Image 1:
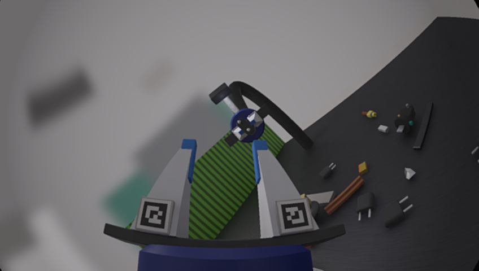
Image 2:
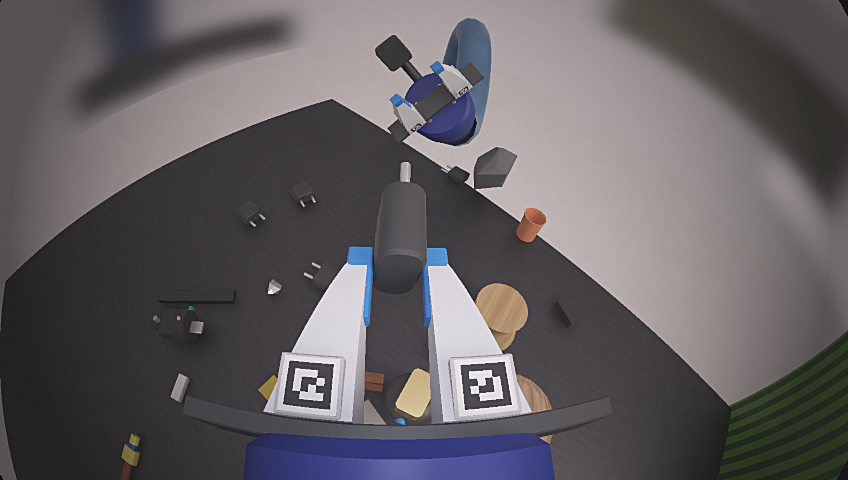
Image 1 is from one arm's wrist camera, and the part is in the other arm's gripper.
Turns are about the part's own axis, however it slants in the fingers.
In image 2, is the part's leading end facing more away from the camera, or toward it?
away
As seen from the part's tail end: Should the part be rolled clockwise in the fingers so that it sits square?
no
